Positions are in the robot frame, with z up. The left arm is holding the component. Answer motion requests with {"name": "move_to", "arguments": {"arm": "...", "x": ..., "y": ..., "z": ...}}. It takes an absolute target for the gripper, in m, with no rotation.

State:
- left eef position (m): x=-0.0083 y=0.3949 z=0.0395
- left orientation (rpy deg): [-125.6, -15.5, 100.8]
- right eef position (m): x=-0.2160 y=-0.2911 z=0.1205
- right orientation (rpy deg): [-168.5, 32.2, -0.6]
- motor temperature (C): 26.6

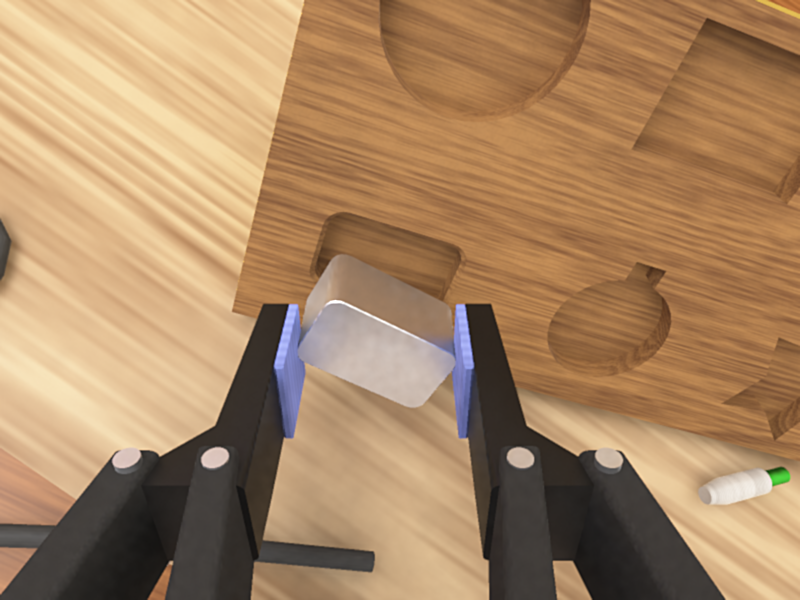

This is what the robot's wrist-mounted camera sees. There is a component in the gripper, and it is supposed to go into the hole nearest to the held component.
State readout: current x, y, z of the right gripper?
x=-0.2160 y=-0.2911 z=0.1205

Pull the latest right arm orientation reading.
[-168.5, 32.2, -0.6]
